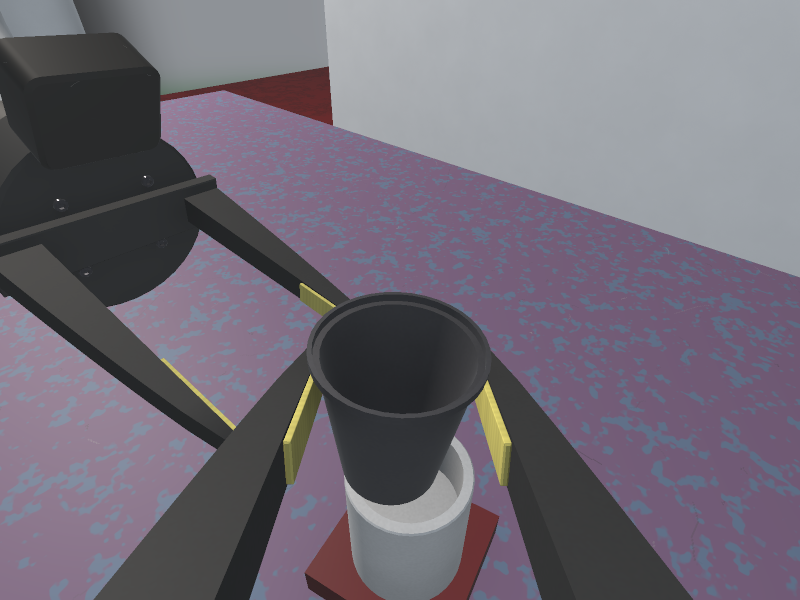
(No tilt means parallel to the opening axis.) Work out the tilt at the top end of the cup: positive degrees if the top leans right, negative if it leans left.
+3°
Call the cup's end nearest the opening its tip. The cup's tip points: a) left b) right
a
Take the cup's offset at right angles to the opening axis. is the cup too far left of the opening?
yes
